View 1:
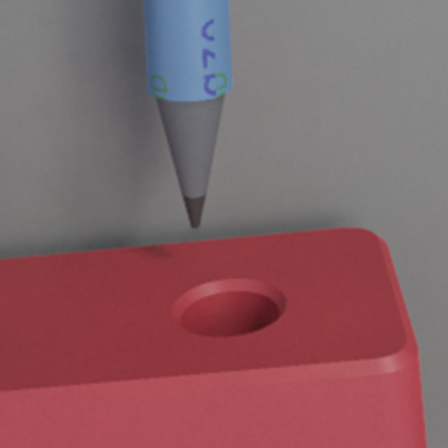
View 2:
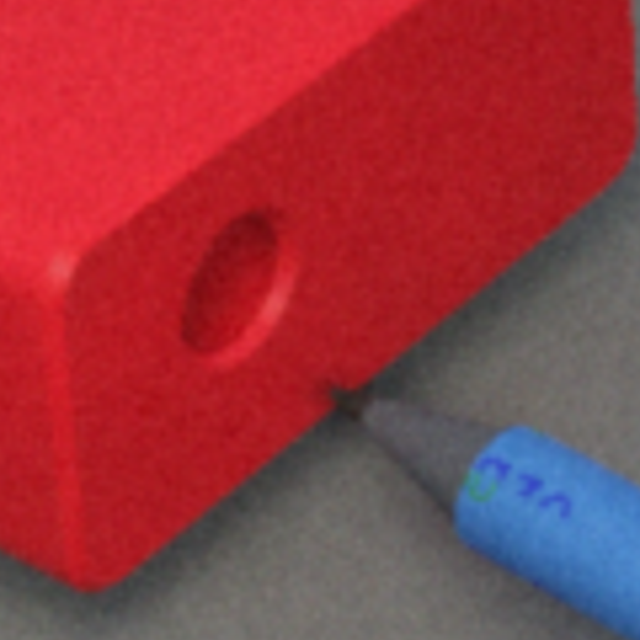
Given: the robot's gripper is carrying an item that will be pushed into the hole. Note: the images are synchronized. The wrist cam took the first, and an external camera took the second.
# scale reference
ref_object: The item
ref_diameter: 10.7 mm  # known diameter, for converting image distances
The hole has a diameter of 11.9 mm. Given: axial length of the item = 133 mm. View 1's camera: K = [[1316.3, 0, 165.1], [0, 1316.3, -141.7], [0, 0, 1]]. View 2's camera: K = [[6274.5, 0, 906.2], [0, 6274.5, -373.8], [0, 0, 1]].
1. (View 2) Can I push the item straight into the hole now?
Not yet. Swing the item's rear end 3 degrees up in the image and 2 degrees away from the camera, pivoting on its leading end. Shift the item 4 mm up in the image and 10 mm toward the camera. Then guide it straight in.
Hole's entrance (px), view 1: [229, 306]
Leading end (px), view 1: [195, 227]
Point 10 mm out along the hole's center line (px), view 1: [220, 228]
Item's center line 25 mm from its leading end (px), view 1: [187, 36]
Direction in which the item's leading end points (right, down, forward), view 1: [0.04, 0.99, 0.14]
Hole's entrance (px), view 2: [240, 288]
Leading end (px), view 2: [333, 392]
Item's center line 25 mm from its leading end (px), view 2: [563, 522]
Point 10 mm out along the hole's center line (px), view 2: [336, 333]
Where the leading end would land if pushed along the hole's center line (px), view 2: [276, 365]
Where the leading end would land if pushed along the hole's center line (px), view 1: [200, 270]
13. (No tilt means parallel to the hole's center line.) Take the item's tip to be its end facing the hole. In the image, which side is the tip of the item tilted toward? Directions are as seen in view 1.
Left
